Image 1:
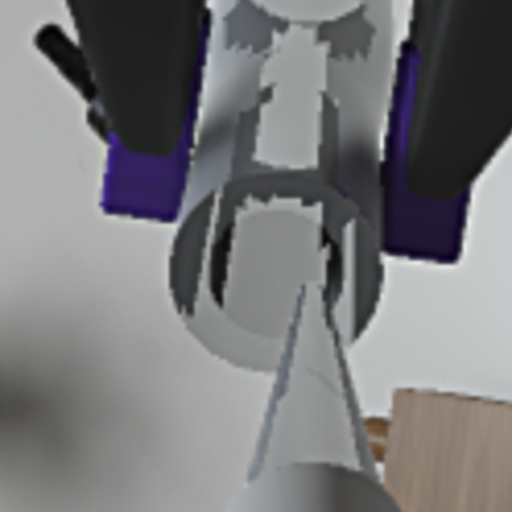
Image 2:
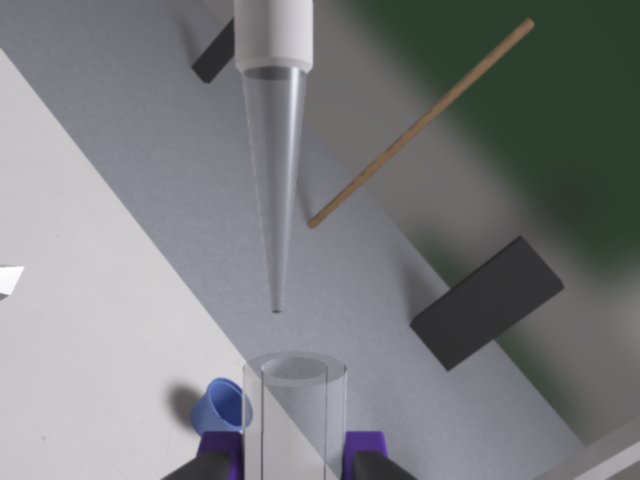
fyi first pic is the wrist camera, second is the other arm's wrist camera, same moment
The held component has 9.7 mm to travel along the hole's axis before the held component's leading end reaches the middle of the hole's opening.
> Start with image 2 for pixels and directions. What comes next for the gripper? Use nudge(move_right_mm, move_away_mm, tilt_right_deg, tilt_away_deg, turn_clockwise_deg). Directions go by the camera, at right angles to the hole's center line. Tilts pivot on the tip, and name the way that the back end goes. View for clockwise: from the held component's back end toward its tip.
nudge(2.8, 2.6, 1, -3, 0)

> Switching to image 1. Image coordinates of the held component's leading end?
(313, 292)

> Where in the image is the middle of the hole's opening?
(276, 274)

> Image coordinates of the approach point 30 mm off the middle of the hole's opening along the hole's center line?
(259, 438)

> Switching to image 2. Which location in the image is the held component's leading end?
(277, 311)

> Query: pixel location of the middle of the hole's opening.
(294, 367)

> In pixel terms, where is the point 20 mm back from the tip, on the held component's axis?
(275, 179)

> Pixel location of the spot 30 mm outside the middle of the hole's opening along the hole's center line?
(297, 178)

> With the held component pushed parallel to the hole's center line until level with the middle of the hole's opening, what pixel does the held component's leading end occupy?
(276, 373)

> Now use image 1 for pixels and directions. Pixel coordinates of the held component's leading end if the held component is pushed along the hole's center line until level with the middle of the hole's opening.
(316, 246)

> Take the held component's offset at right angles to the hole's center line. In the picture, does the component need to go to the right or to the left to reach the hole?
It needs to go to the left.

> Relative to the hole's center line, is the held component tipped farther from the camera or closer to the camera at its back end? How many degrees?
3 deg farther

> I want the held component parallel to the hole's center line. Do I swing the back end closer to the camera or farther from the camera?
Closer
